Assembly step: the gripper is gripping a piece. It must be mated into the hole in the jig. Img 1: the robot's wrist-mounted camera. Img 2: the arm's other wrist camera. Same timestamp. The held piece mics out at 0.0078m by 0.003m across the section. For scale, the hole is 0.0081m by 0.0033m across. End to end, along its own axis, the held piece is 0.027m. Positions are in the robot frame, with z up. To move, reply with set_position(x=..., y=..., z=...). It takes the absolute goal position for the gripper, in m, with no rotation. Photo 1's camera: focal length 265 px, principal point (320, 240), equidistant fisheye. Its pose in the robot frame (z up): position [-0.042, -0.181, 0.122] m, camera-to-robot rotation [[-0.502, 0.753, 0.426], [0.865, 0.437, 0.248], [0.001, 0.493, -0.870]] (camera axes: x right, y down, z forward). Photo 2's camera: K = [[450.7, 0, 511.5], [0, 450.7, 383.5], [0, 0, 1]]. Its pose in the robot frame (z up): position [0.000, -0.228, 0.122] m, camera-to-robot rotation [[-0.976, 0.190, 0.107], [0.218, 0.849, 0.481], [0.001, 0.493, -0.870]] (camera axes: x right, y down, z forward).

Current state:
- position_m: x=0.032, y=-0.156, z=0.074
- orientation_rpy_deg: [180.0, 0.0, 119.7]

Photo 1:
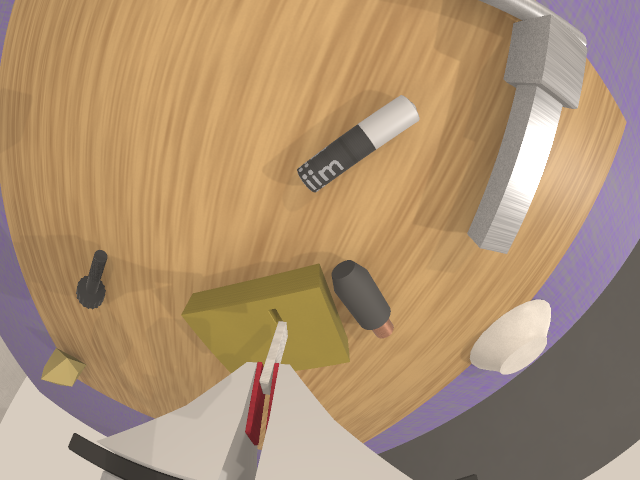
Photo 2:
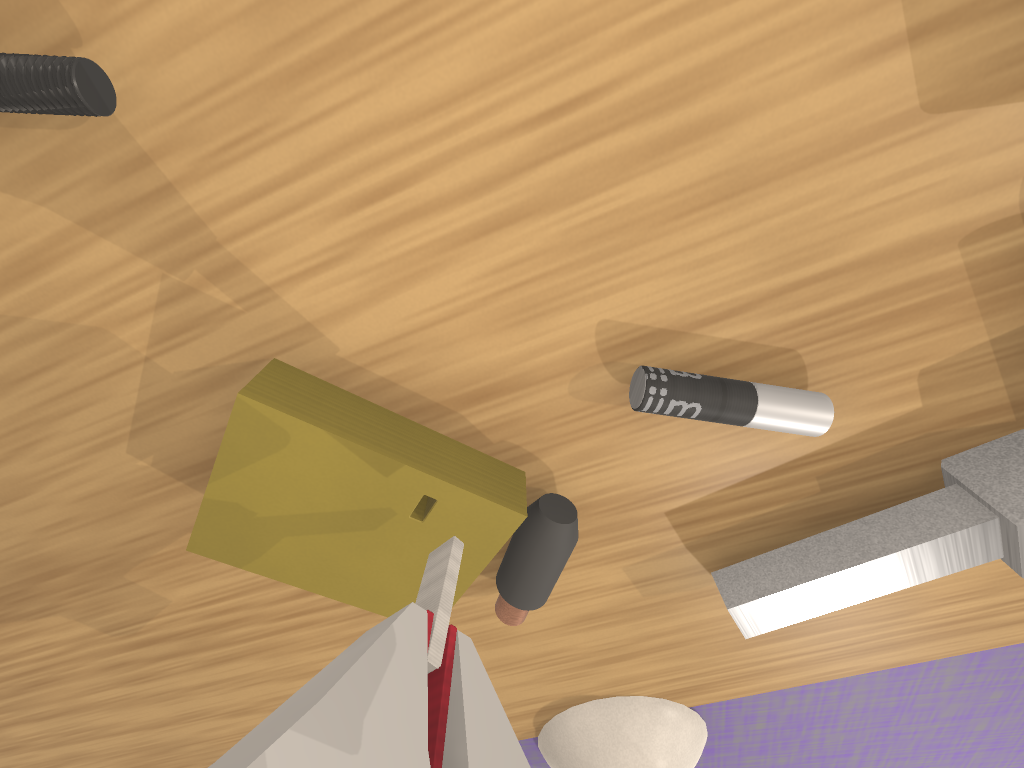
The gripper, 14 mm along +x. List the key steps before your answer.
Now at x=0.032, y=-0.156, z=0.074
Move by x=0.014, y=0.000, z=0.000
x: 0.032 + 0.014 = 0.046
y: -0.156 + 0.000 = -0.156
z: 0.074 + 0.000 = 0.074
So: set_position(x=0.046, y=-0.156, z=0.074)
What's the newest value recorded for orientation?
[180.0, 0.0, 119.7]
